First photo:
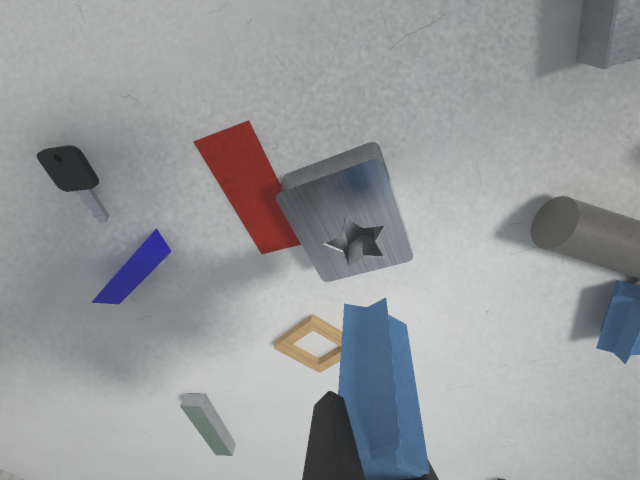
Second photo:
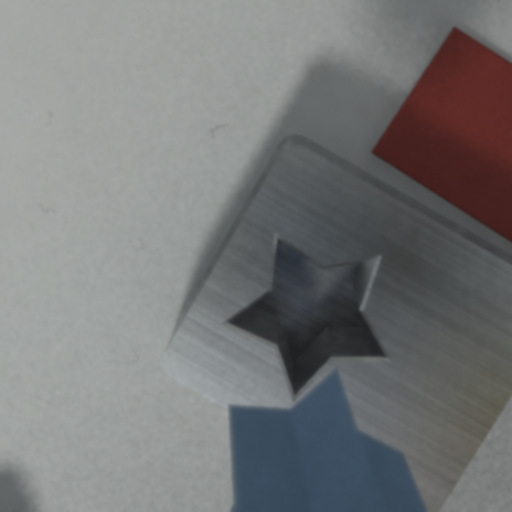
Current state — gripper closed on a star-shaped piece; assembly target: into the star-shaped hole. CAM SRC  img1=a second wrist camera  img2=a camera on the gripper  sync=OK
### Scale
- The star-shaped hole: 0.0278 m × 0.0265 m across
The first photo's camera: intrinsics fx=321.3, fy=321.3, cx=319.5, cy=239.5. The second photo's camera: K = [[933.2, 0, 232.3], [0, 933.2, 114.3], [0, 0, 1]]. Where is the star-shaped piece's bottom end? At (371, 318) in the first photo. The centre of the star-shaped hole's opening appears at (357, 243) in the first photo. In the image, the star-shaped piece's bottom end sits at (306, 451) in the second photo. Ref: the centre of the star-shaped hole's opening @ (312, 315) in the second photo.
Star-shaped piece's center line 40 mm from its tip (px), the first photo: (375, 442)
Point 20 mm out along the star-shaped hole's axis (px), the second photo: (316, 356)
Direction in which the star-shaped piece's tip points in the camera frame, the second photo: [-0.03, -0.14, 0.99]
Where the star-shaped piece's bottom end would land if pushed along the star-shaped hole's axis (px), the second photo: (299, 336)
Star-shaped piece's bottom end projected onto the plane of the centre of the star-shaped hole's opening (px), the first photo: (366, 240)
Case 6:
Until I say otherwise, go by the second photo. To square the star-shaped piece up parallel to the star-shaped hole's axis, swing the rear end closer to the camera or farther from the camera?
Closer
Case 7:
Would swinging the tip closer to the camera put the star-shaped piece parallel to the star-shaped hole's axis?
No
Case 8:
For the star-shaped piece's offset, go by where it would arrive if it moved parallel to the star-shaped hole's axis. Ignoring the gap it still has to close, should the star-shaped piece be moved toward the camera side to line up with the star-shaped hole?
Yes
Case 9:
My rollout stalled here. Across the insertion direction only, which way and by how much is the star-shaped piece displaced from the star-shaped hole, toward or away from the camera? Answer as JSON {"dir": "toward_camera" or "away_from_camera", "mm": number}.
{"dir": "away_from_camera", "mm": 3}
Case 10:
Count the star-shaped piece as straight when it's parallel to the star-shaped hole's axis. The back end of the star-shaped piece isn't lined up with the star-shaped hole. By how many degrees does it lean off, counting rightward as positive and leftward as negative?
+4°
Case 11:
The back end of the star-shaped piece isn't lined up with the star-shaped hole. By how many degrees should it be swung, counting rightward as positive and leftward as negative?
-4°
